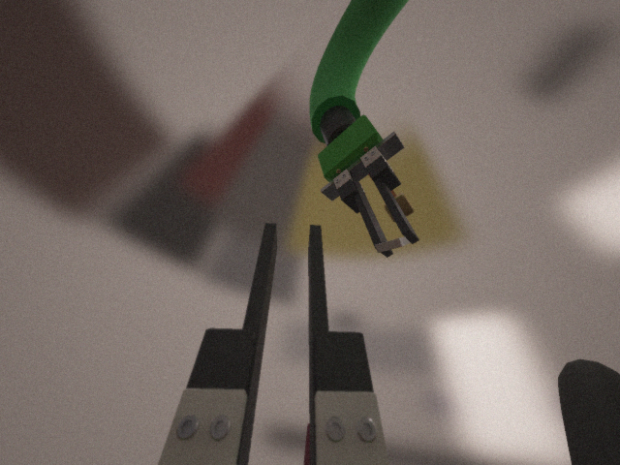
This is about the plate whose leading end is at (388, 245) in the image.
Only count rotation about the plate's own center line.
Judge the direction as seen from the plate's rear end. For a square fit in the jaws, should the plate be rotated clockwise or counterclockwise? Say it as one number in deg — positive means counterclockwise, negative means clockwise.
-13
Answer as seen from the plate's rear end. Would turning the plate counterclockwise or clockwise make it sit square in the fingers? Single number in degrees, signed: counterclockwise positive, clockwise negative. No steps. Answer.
-13
